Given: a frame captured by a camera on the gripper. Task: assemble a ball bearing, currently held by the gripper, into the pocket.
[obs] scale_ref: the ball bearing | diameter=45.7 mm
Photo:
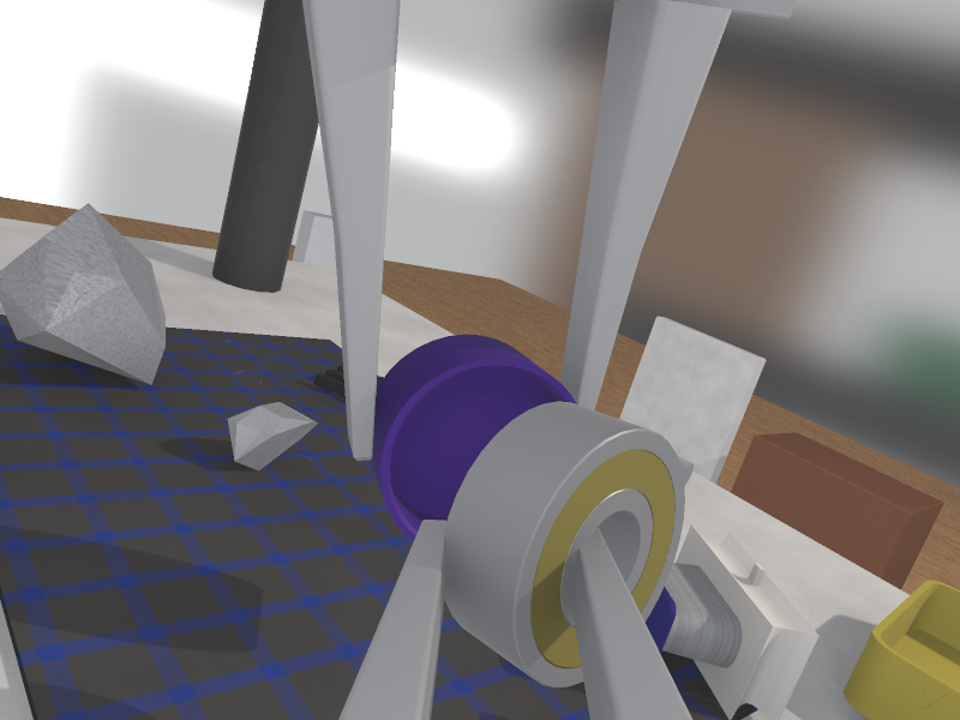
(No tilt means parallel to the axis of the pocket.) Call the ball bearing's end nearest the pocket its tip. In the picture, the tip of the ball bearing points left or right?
left
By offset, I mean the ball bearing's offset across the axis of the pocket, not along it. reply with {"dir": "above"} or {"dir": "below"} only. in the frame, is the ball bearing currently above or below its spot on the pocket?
{"dir": "above"}
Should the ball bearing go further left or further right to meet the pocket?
right
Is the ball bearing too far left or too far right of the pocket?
left
